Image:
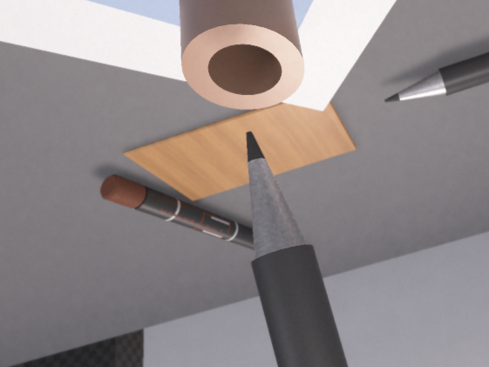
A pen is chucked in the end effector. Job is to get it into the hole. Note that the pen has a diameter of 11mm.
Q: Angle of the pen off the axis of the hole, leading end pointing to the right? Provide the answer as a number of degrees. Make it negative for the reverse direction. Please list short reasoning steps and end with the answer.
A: Leading end at (248, 132)
30 mm back along its center line: (291, 286)
If it were straight, that would be at (265, 283)
The difference has a component of 26.5 px to the right
At about 6.27 px/mm, that's 26.5 / 6.27 = 4.2 mm
Its back end leans asin(4.2 / 30) = 8° that way, so its leading end points to the left
=> -8
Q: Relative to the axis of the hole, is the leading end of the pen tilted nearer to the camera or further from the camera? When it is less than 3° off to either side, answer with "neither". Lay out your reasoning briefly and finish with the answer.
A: If it were straight, the pen would be seen about 52° from end-on
It's seen about 65° from end-on
Its back end leans 65 - 52 = 13° further from the camera, so its leading end points nearer to the camera
=> nearer
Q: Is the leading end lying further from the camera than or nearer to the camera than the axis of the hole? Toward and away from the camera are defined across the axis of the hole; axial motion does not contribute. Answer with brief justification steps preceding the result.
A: Leading end at (248, 132), hole at (246, 71)
Gap along the axis ≈ 11.8 mm
Pushed straight in, it lands at (243, 85)
Its miss has a component of 13.9 px further from the camera
Scale that way ≈ 3.71 px/mm
Offset = 13.9 / 3.71 = 3.7 mm
=> further
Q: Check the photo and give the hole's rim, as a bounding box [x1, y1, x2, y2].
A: [208, 44, 281, 95]
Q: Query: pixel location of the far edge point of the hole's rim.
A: (248, 95)
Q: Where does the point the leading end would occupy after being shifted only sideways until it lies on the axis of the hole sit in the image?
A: (251, 119)
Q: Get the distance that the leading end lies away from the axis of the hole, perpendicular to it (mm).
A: 3.8
